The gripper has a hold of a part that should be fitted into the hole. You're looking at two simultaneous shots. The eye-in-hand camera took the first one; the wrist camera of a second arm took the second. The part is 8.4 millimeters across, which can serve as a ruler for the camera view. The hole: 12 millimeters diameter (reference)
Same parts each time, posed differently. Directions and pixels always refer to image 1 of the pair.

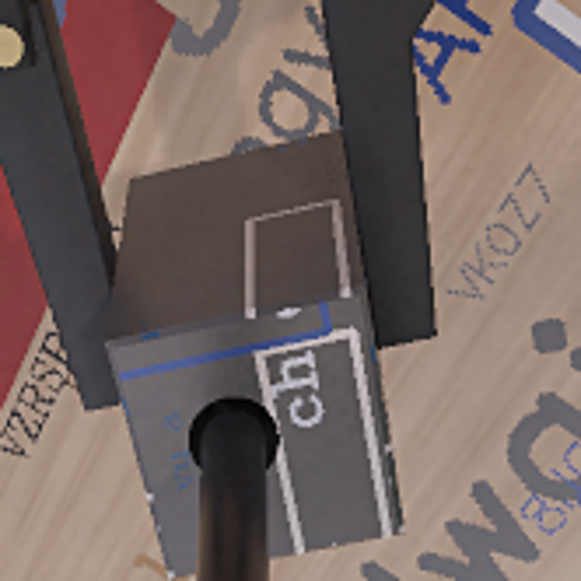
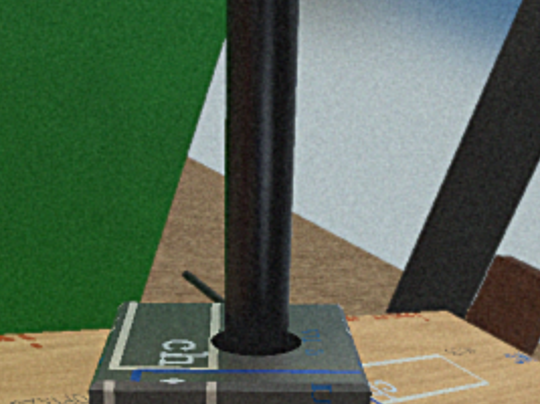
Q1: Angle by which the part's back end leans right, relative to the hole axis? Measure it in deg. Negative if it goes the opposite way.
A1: 0.0

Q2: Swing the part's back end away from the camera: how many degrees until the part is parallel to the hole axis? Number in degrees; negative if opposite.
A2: 0.0

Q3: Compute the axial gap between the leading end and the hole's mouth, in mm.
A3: 0 mm

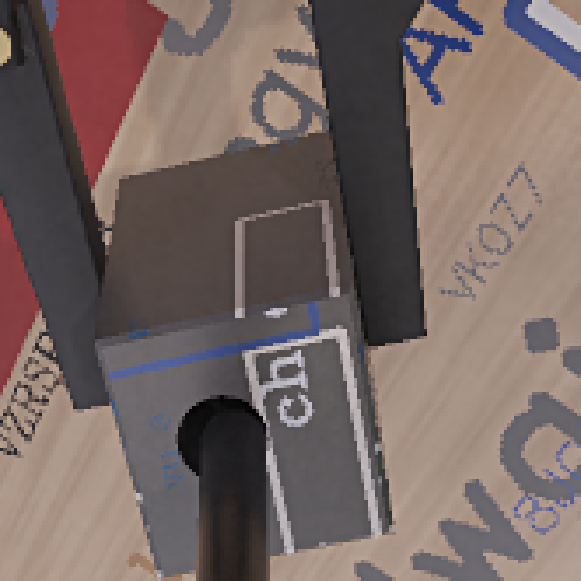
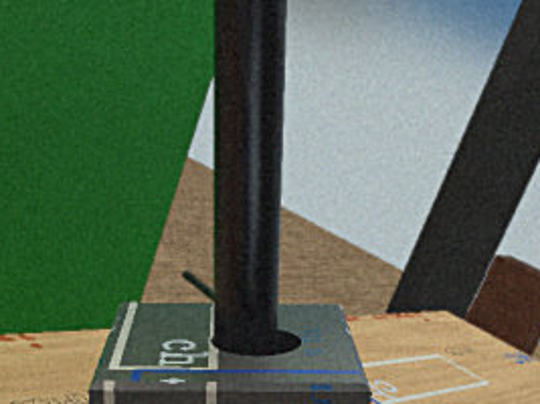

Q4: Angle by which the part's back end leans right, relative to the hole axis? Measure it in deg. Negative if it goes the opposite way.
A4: 0.0

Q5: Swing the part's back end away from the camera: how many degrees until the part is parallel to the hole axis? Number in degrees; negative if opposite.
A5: 0.0

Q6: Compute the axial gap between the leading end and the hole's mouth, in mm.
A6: 0 mm
